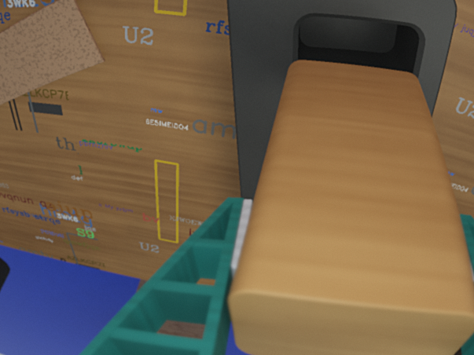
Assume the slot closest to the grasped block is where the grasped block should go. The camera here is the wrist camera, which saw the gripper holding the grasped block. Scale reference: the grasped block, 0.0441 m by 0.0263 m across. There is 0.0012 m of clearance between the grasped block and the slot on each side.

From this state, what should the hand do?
Tilt the grasped block's tail end 3.2 deg right, pivoting on its tip. Move the grasped block 5.6 mm right and 5.0 mm closer to the camera. Then guide it straight in.

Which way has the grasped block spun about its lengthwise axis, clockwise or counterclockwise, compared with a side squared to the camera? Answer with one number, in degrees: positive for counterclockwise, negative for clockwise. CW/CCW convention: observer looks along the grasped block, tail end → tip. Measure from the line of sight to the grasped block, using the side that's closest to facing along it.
-8.6
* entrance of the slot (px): (358, 56)
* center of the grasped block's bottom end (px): (351, 99)
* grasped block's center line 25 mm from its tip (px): (353, 140)
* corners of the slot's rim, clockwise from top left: (298, 17), (422, 29), (409, 94), (296, 84)
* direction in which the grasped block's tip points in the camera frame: [0.17, -0.74, 0.65]
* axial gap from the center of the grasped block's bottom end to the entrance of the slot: 23.6 mm
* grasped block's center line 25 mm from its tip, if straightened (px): (358, 141)
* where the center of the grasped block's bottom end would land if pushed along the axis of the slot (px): (346, 70)
